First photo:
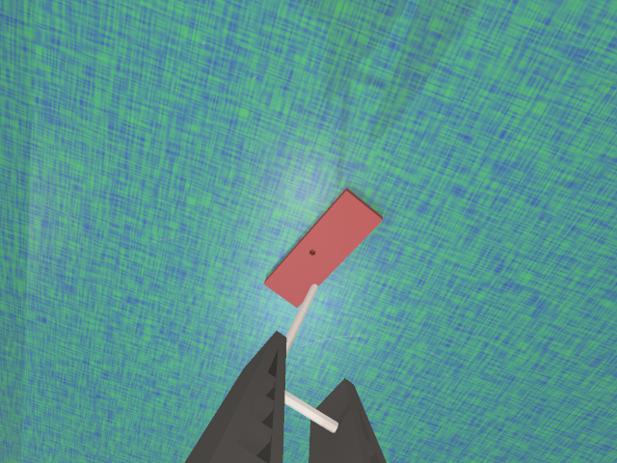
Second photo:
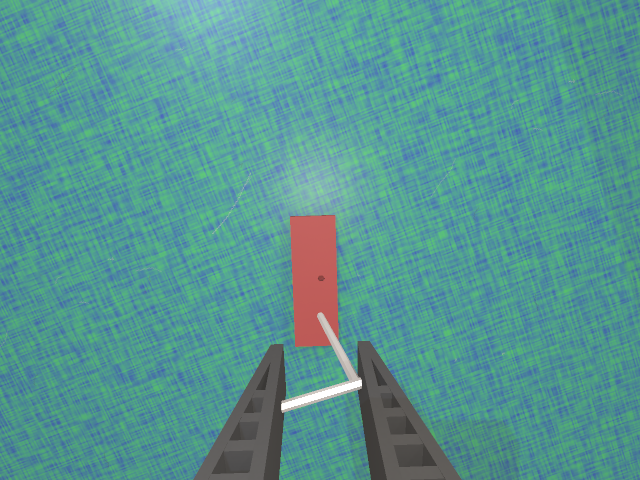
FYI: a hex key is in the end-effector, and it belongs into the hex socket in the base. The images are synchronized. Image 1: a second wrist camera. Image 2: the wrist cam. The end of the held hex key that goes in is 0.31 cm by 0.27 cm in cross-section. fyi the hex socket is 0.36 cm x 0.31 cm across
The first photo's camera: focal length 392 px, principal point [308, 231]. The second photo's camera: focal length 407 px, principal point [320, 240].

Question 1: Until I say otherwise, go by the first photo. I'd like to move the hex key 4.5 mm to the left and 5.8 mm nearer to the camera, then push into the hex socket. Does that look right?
Not yet. That move goes the wrong way. Swing the hex key's tail end 8° to the right and 4° further from the camera, pivoting on its tip. Turn it 11° clockwise, as seen from its tail end. Shift the hex key 4.5 mm to the left and 5.8 mm further from the camera. Then slide it straight in.
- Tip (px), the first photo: [314, 286]
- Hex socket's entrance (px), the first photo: [312, 252]
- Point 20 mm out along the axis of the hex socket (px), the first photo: [308, 270]
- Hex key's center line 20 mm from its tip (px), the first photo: [304, 308]
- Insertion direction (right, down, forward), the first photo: [0.11, -0.40, 0.91]
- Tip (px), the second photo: [320, 315]
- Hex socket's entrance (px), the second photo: [321, 278]
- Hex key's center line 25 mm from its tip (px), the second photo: [330, 335]
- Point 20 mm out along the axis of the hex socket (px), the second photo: [321, 287]
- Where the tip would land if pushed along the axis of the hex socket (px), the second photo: [319, 291]
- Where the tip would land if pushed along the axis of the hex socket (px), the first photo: [322, 244]

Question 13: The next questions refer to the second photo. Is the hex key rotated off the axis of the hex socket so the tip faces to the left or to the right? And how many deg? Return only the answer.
9° left

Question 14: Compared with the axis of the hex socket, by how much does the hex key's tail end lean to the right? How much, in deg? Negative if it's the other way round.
+9
